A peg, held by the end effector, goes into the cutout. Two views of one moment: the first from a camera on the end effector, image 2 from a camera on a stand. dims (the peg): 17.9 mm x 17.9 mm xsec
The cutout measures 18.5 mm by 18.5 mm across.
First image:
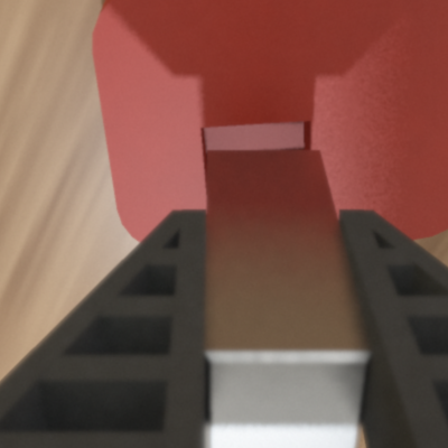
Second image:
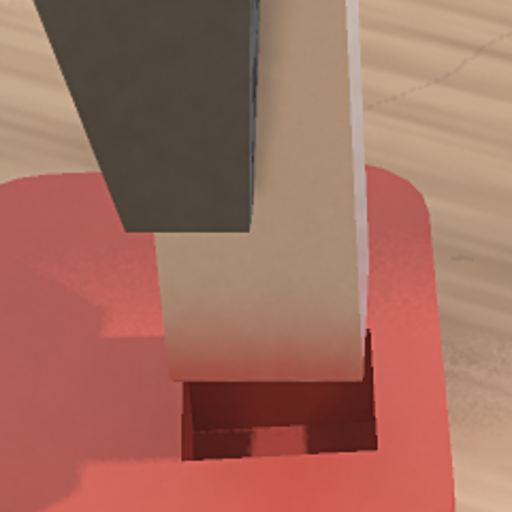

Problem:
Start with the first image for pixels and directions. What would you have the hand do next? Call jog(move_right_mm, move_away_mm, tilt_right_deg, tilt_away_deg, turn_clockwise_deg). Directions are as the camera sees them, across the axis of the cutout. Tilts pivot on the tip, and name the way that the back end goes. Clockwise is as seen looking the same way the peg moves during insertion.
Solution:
jog(-0.2, 0.1, 0, 0, -4)

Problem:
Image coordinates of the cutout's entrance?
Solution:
[257, 172]

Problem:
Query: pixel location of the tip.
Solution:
[261, 195]

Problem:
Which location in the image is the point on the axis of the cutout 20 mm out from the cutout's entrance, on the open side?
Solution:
[264, 236]

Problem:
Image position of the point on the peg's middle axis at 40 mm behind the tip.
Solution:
[280, 369]

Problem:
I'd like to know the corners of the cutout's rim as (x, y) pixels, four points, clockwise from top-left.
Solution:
[200, 127], [310, 120], [311, 214], [208, 220]

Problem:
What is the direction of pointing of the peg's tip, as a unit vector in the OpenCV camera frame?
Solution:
[0.00, -0.50, 0.87]

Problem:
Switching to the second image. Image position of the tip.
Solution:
[272, 327]

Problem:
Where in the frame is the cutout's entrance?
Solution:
[278, 393]

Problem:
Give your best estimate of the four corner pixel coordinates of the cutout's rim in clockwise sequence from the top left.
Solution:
[183, 338], [370, 328], [377, 450], [180, 461]

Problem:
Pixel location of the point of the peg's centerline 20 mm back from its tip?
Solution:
[260, 154]

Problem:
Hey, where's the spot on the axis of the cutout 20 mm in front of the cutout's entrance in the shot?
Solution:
[264, 227]

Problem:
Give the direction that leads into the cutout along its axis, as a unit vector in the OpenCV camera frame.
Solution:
[-0.01, 0.75, 0.66]

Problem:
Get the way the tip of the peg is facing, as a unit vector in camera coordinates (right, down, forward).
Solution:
[-0.02, 0.75, 0.66]

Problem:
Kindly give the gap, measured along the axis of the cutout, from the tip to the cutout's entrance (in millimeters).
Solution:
8 mm

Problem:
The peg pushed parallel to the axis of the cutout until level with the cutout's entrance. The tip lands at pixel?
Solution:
[277, 391]

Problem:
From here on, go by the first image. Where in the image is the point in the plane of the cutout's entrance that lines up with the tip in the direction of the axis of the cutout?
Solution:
[258, 172]
